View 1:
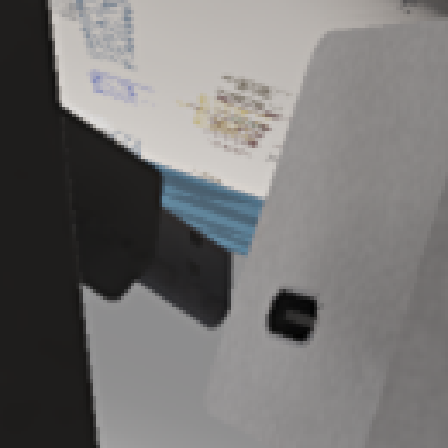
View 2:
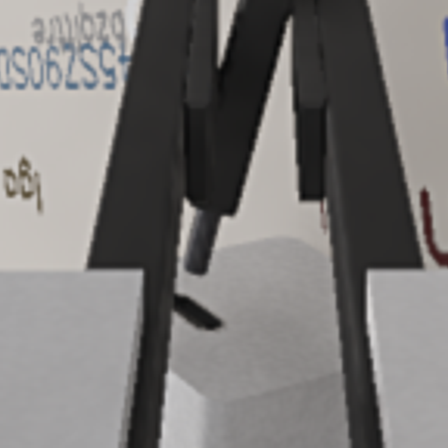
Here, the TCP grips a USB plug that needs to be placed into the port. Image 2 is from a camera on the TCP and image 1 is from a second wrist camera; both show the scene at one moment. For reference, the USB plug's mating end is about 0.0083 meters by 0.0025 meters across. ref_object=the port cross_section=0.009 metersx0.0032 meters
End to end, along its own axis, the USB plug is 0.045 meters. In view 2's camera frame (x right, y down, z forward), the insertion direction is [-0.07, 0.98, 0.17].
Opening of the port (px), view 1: (292, 315)
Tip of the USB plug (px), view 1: (223, 291)
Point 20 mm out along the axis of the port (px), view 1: (27, 222)
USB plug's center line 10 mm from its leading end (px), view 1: (105, 213)
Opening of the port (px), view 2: (192, 312)
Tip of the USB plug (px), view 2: (194, 264)
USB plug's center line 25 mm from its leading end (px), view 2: (256, 31)
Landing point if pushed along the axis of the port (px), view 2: (191, 311)
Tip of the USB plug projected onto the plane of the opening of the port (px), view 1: (291, 315)

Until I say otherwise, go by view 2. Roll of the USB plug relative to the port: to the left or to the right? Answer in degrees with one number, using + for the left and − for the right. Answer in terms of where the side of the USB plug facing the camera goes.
35

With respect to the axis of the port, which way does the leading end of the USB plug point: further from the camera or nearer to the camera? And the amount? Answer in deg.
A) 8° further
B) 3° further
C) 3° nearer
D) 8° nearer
D

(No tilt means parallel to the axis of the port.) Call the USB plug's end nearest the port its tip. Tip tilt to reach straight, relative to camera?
8° away from the camera.

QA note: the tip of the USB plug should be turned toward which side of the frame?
Right

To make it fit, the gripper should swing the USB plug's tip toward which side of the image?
Right

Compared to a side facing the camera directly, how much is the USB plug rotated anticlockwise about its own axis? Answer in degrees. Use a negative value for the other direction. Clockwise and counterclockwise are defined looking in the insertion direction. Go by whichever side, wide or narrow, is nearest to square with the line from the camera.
4
